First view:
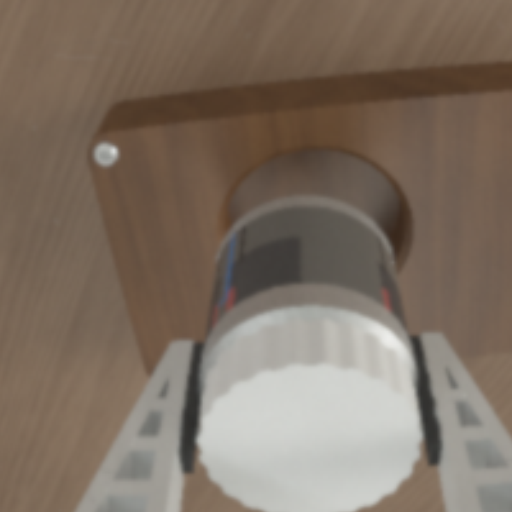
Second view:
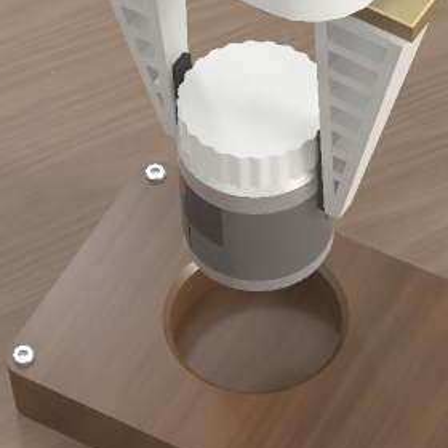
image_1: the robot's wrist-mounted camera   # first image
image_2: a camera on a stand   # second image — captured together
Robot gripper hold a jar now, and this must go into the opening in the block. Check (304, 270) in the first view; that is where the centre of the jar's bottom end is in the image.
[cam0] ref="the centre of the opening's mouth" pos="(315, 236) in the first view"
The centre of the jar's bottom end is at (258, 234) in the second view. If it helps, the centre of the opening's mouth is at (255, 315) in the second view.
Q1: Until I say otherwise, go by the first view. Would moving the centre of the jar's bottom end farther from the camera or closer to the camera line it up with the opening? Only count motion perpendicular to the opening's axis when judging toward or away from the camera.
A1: Farther

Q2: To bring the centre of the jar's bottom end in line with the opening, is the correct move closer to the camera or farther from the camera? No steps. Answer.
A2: Farther
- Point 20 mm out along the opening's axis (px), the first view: (317, 278)
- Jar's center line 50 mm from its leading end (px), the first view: (309, 423)
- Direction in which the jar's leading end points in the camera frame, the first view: [-0.03, -0.53, 0.85]
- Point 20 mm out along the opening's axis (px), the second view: (254, 273)
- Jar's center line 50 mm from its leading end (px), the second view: (255, 115)
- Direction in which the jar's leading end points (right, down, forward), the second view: [0.00, 0.59, 0.81]
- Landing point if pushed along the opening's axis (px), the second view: (260, 292)
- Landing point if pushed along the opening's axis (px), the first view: (302, 212)

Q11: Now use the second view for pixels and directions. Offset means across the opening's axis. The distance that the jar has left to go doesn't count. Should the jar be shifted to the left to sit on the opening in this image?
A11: Yes
